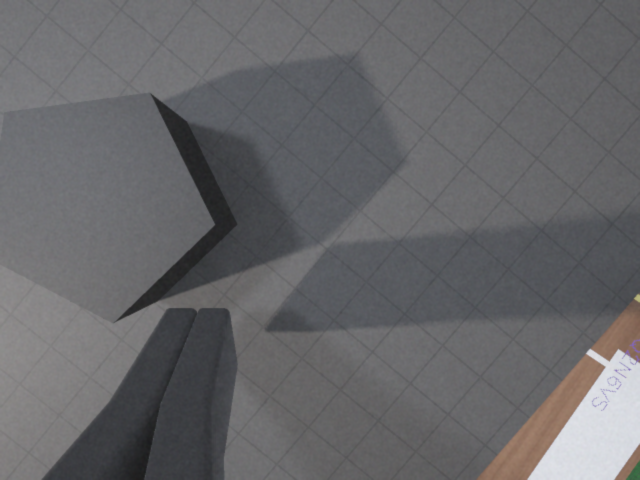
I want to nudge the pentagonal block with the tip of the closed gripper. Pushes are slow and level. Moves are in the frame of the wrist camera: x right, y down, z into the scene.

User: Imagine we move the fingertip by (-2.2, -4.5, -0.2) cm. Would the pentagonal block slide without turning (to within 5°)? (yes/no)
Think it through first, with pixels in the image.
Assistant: The push goes from (203, 339) to (123, 184).
In the image, it goes mostly up.
The center of mass is at (121, 205). Projected to the push's height, it's at (114, 204).
The push's line passes right of the center of mass.
Pushing up, right of the center of mass, turns it counterclockwise.
Answer: no

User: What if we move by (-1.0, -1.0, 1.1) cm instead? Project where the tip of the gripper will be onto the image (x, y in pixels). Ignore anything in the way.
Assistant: (183, 300)

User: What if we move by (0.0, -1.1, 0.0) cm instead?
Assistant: (203, 300)

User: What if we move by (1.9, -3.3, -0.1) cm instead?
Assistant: (267, 225)

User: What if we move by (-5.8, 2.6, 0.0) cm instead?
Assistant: (5, 428)

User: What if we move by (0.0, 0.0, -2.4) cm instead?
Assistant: (170, 367)
